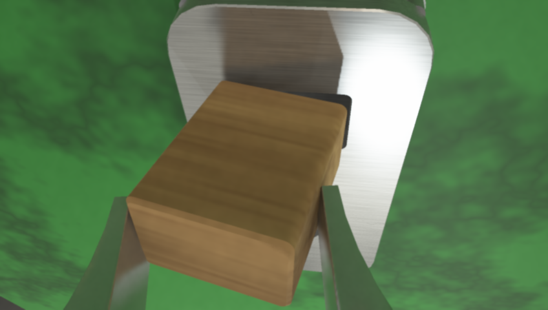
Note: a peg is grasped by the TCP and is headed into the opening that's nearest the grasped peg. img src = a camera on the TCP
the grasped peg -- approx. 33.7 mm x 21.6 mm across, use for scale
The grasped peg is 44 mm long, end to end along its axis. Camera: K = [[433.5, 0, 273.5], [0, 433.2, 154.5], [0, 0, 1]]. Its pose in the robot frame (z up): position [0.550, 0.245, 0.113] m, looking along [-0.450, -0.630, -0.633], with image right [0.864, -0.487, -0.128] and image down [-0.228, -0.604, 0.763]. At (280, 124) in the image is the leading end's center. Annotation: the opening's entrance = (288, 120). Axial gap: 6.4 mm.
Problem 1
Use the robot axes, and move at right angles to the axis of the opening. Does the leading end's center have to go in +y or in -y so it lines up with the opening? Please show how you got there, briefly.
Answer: Move right ≈ 1.9 mm, along [0.82, -0.57, 0.00]
Move away from the camera ≈ 4.7 mm, along [-0.57, -0.82, 0.00]
y: 1.9 × -0.57 + 4.7 × -0.82 = -4.9 mm
Final answer: -y
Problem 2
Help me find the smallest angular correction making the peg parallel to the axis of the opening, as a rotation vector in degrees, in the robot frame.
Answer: [12, 7, 0]
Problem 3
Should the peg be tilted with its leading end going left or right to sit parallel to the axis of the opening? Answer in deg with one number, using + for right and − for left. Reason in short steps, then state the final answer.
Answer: Leading end at (280, 124)
30 mm back along its center line: (236, 206)
If it were straight, that would be at (264, 222)
The difference has a component of 30.4 px left
At about 4.59 px/mm, that's 30.4 / 4.59 = 6.6 mm
Its back end leans asin(6.6 / 30) = 13° that way, so its leading end points right
Final answer: -13
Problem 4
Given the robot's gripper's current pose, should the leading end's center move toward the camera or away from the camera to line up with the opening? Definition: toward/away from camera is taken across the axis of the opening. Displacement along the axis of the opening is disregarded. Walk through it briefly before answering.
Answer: Leading end at (280, 124), opening at (288, 120)
Gap along the axis ≈ 6.4 mm
Pushed straight in, it lands at (283, 107)
Its miss has a component of 12.1 px toward the camera
Scale that way ≈ 2.56 px/mm
Offset = 12.1 / 2.56 = 4.7 mm
Final answer: Away
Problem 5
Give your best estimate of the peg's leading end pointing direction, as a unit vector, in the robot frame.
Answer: [0.12, -0.22, -0.97]
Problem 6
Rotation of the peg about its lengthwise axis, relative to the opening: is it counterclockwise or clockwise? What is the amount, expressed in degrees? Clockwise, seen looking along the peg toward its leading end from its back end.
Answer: Clockwise, 1°
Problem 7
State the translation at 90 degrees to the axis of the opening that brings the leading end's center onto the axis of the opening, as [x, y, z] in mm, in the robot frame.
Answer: [-1.1, -5.0, 0.0]
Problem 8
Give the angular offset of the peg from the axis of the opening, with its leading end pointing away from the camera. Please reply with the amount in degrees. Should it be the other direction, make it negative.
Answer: 6
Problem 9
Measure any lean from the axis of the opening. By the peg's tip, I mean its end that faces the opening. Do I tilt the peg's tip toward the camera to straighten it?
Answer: Yes.
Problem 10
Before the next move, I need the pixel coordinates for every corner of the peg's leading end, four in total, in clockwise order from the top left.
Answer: (222, 80), (345, 105), (336, 165), (227, 139)
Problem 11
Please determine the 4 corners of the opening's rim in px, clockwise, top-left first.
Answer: (224, 87), (353, 94), (346, 150), (233, 142)
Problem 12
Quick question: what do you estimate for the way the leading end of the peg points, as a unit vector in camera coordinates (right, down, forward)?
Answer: [0.33, -0.64, 0.70]
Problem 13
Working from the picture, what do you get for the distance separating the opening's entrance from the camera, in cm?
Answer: 12.2 cm
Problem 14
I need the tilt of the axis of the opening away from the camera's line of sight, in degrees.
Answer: 46°
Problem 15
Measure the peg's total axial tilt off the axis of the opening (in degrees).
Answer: 14°
